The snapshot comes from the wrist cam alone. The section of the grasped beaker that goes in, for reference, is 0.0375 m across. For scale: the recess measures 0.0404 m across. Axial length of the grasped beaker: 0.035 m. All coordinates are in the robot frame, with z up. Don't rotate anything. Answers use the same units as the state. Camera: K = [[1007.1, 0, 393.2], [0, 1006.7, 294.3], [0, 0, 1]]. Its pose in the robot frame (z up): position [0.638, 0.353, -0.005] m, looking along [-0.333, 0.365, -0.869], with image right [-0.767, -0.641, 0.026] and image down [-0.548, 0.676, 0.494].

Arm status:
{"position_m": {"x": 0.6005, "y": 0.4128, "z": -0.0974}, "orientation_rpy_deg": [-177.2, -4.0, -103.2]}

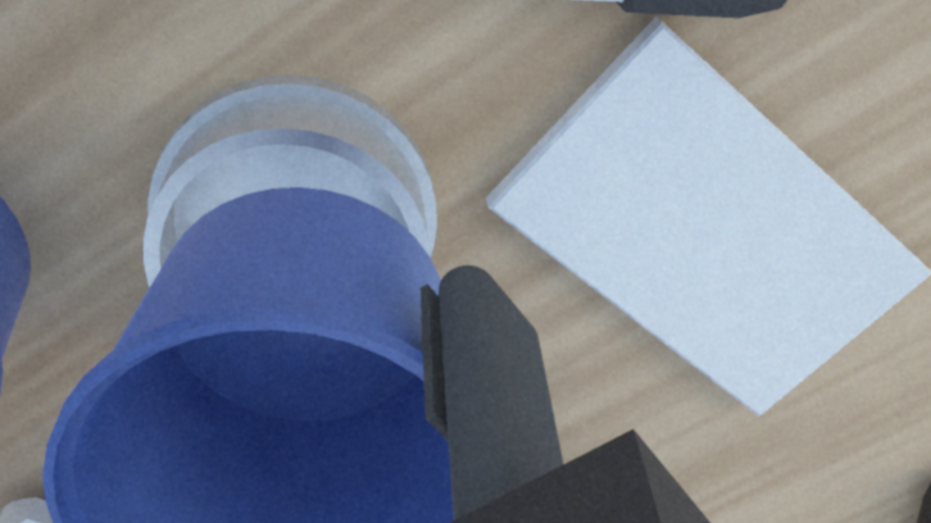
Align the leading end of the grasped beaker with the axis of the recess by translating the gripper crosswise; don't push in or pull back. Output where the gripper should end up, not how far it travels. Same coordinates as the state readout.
{"x": 0.5989, "y": 0.4212, "z": -0.0974}
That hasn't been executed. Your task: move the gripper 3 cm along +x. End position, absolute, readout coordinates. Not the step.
{"x": 0.6305, "y": 0.4128, "z": -0.0974}
